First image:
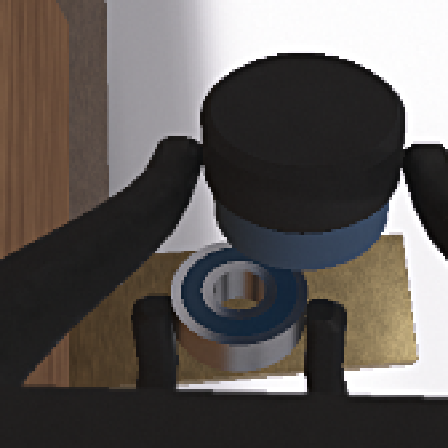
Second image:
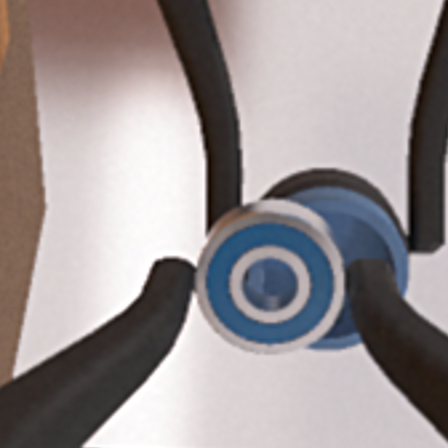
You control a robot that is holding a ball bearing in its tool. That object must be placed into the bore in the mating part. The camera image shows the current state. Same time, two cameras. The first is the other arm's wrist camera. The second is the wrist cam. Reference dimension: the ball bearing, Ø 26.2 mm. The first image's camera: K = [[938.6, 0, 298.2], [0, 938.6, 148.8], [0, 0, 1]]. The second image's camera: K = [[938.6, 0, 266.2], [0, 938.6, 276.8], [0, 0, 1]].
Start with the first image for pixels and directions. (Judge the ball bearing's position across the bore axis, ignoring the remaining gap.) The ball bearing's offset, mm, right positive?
-11.7 mm
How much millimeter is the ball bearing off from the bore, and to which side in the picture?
11.7 mm to the left
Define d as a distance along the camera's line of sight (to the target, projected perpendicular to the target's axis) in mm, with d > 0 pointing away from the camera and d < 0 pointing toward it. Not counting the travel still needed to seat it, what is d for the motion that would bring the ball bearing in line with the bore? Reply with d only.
5.8
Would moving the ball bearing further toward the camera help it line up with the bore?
No
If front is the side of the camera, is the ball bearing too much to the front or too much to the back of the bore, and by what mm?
Too much to the front, 5.8 mm.
